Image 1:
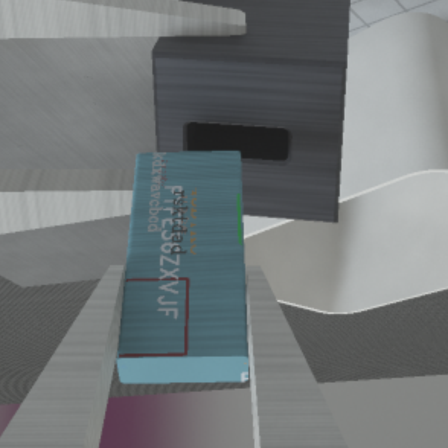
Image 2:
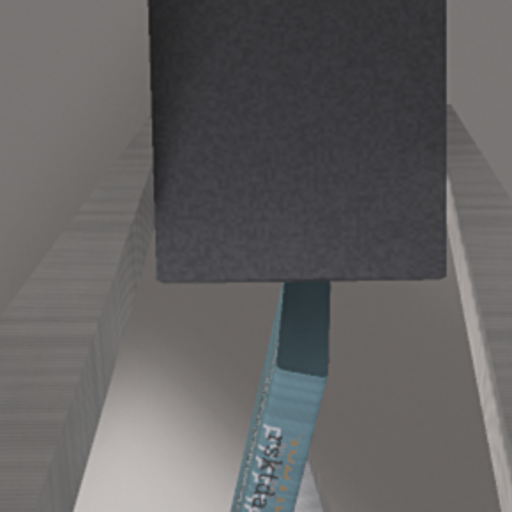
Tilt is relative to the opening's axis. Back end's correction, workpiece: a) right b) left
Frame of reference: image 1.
b
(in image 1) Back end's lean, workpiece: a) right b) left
a
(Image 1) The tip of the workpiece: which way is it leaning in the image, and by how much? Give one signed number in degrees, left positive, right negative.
12°
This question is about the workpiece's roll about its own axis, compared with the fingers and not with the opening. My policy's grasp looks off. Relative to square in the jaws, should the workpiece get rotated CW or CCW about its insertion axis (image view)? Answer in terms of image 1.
CW
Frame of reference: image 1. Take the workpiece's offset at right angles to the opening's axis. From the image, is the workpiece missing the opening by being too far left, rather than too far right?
Yes
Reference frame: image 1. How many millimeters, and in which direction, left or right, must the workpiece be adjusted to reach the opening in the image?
9.3 mm, right
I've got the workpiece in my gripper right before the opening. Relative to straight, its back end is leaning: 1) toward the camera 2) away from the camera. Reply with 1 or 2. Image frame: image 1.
2
